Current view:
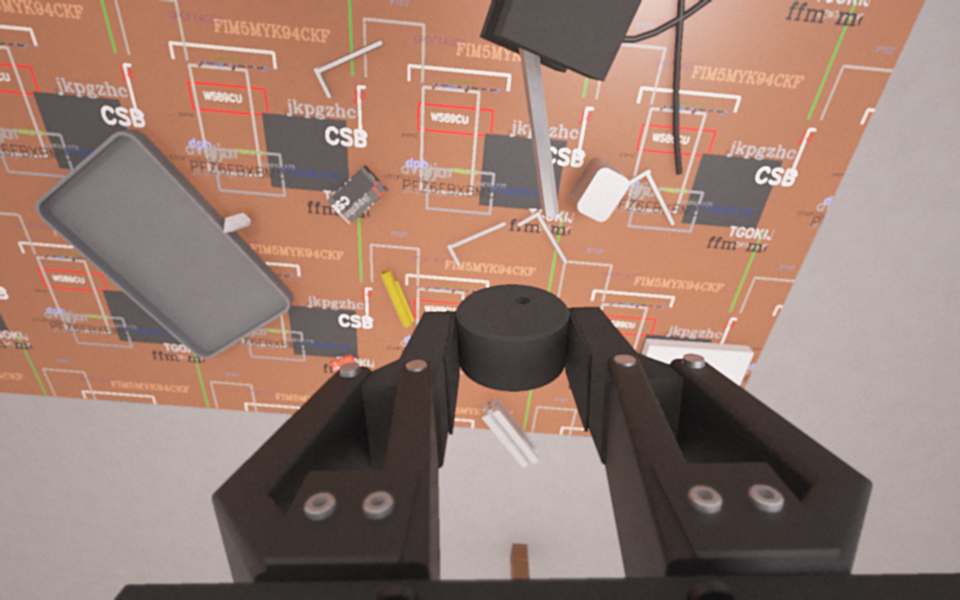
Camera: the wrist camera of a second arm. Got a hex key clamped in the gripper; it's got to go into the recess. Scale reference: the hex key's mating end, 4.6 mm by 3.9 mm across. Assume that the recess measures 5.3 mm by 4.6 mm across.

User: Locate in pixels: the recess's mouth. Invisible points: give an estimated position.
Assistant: x=522, y=300

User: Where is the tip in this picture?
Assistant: x=550, y=214

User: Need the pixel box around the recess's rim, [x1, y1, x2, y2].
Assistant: [514, 296, 530, 304]

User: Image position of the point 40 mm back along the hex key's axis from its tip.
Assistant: x=530, y=62

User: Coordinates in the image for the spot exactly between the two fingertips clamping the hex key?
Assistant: x=533, y=56

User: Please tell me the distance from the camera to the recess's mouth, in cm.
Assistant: 15.0 cm

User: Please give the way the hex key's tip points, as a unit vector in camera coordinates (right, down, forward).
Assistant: [0.20, 0.83, 0.52]

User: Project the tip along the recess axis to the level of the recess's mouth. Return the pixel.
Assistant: x=546, y=298

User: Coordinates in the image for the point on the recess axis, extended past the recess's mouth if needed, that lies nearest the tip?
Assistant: x=524, y=216

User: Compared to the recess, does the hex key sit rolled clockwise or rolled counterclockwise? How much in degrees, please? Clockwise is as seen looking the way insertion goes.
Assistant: Can't tell exactly from this view: probably between 12° counterclockwise and 42° counterclockwise. A closer look or another angle would help.

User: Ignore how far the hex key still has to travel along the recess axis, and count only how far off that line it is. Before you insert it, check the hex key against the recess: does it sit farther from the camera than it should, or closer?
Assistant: Farther

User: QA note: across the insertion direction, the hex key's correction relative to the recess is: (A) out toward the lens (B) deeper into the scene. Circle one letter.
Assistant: A

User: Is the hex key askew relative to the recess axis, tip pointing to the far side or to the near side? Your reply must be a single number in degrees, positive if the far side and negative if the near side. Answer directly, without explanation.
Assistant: +5

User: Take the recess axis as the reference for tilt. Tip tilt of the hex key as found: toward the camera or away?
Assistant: As found, the tip is tilted 5° away from the camera.

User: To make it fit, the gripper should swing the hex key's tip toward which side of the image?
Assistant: Left

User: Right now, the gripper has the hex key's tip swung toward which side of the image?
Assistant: Right

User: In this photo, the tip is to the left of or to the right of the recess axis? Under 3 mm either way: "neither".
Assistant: Right

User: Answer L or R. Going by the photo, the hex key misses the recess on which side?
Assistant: R
